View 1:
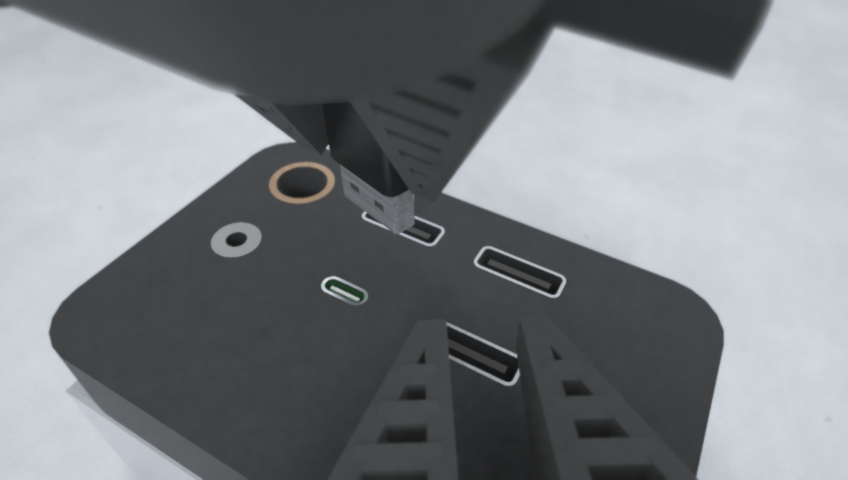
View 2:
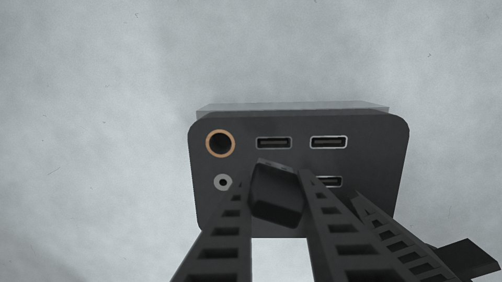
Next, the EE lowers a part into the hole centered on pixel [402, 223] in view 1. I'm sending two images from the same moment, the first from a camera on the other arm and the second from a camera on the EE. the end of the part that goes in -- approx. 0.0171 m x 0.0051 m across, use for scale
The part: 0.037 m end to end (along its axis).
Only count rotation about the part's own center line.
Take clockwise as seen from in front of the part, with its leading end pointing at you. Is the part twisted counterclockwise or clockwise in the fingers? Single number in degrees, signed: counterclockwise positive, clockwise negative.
18.3
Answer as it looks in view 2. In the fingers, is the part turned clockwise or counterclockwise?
Clockwise
